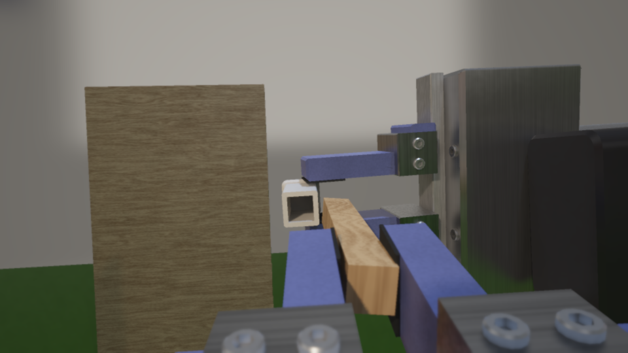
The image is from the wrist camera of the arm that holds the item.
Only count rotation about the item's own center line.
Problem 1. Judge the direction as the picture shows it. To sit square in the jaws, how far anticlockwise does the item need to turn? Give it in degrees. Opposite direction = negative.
7.0
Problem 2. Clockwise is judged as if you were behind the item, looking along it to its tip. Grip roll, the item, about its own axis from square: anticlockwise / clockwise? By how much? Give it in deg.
7.0° clockwise
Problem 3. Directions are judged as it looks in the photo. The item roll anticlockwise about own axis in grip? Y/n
no
